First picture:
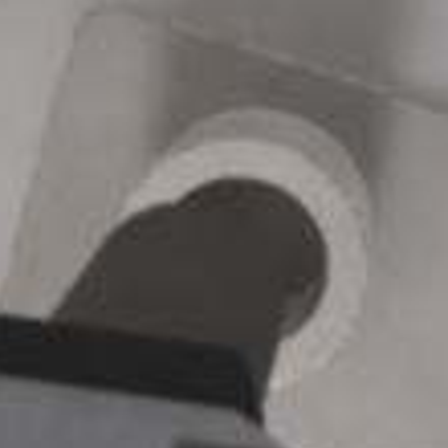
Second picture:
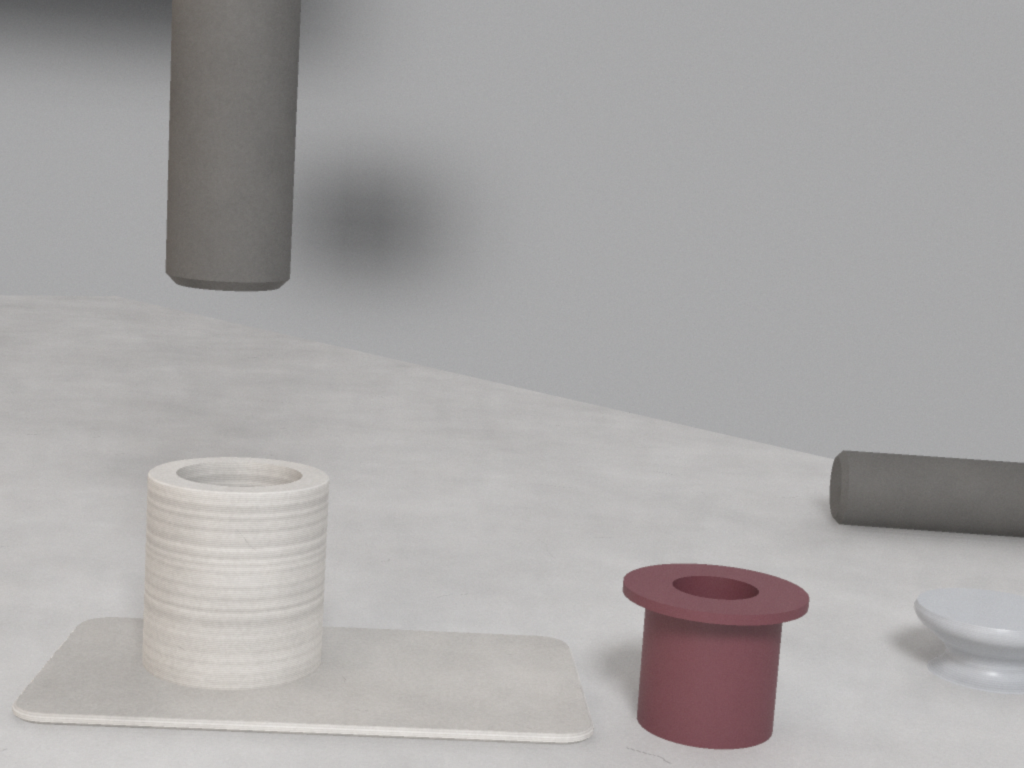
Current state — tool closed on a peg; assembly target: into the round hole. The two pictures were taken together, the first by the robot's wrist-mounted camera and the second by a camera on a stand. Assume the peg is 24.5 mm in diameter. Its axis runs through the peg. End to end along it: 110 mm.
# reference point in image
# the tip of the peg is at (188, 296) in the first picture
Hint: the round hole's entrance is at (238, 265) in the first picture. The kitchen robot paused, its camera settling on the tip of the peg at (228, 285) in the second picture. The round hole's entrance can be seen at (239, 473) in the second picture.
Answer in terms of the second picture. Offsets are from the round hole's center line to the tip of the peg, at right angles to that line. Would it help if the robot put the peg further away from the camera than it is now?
No
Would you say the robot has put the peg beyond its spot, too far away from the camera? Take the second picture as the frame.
Yes
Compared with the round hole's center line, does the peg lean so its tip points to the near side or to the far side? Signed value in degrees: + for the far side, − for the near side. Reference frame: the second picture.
+2
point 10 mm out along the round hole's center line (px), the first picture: (233, 278)
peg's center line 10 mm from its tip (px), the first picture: (178, 316)
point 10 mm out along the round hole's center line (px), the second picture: (241, 425)
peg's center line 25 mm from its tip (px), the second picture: (232, 159)
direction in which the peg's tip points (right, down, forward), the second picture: [-0.07, 0.98, 0.17]
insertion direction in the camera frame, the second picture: [-0.06, 0.99, 0.13]
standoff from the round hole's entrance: 38.0 mm
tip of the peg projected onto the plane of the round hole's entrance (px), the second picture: (221, 470)
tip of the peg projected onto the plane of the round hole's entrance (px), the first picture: (215, 243)
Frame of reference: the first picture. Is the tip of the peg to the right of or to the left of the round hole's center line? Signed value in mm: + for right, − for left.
-3.3
